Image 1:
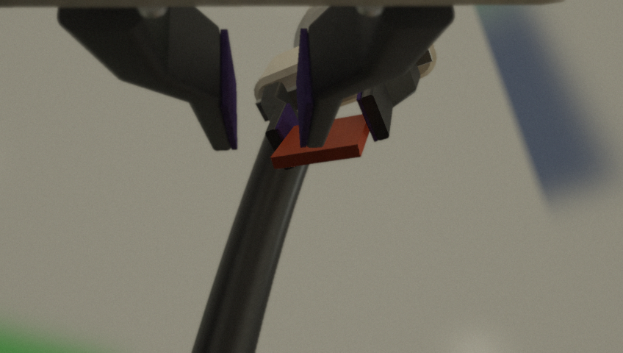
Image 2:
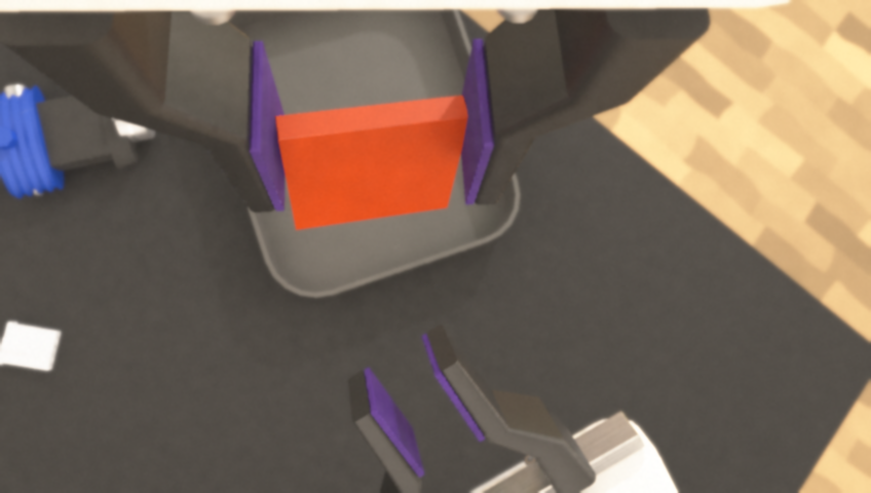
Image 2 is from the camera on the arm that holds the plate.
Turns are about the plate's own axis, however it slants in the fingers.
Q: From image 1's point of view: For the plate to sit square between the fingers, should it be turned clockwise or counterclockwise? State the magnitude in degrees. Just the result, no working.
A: 8 degrees counterclockwise

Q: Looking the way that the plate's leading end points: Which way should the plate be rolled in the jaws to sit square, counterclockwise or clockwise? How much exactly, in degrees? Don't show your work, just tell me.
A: 8 degrees clockwise

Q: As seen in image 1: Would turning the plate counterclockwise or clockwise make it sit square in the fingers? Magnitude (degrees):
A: 8 degrees counterclockwise

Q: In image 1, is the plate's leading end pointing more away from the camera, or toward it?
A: toward

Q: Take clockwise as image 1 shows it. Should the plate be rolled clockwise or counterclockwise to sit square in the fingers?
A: counterclockwise
